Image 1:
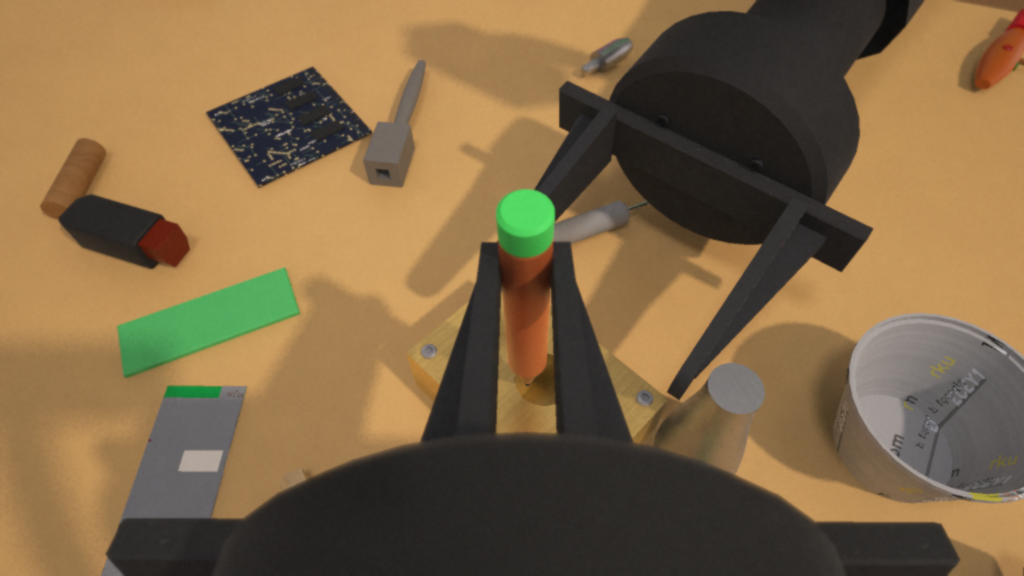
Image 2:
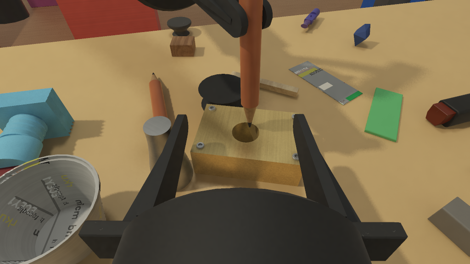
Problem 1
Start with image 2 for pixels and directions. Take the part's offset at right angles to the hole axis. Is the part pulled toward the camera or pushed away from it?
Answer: pushed
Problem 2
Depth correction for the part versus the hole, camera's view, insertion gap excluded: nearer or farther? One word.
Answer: nearer
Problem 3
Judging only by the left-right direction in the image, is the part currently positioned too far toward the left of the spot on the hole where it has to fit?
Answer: No
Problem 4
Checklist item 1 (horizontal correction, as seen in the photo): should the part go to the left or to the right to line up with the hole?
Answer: Left
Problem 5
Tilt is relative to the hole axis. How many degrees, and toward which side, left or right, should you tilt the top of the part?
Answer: 2 degrees, right
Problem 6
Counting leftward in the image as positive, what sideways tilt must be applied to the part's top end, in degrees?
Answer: -2°
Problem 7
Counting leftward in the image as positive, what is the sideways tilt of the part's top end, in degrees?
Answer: 2°
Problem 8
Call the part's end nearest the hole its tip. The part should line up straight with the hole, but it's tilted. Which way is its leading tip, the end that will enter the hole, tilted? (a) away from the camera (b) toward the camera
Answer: b
